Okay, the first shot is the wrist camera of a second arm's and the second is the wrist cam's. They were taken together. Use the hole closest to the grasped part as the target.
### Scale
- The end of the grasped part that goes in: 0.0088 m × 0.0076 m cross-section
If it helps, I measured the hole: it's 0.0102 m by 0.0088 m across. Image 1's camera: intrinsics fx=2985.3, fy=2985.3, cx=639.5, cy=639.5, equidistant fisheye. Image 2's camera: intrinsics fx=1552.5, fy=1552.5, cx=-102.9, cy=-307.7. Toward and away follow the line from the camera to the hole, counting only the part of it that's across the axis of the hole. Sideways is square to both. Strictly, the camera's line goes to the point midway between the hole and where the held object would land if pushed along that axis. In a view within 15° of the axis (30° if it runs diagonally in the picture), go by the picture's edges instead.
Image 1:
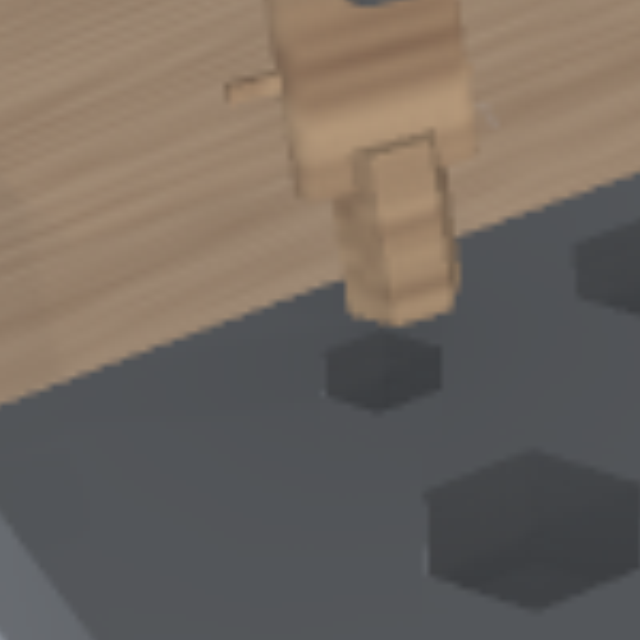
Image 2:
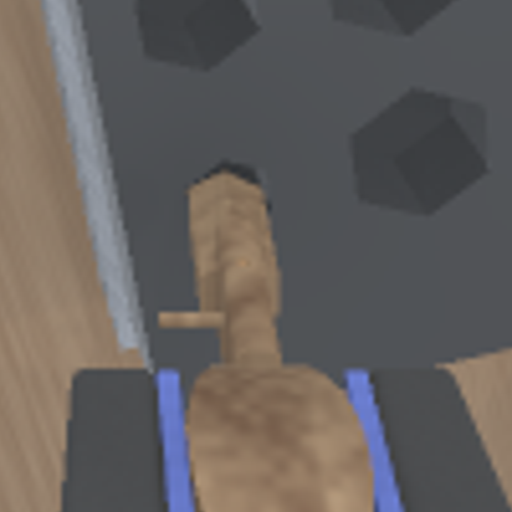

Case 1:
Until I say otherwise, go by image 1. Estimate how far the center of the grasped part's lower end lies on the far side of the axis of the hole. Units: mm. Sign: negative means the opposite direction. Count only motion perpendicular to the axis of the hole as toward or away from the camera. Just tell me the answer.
2.6
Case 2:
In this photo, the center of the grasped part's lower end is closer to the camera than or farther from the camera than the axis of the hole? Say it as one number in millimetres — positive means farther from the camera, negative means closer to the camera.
2.6
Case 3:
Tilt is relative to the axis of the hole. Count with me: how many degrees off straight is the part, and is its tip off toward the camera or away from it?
9 degrees, toward the camera.
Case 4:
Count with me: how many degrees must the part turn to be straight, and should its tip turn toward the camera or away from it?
9 degrees, away from the camera.
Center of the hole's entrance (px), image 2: [229, 198]
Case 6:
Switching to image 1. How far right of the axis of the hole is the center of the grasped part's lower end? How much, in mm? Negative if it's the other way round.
2.2
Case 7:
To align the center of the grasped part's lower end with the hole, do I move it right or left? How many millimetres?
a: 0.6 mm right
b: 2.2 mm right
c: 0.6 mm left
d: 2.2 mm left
d
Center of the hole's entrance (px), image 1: [380, 370]
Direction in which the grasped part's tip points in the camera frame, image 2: [0.08, -0.36, 0.93]
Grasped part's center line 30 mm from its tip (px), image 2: [262, 432]
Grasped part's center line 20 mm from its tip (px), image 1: [368, 44]
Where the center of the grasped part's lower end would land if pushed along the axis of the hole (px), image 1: [409, 347]
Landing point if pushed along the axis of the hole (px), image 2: [213, 178]
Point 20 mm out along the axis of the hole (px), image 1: [363, 136]
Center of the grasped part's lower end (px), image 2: [224, 204]
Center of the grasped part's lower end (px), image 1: [405, 299]
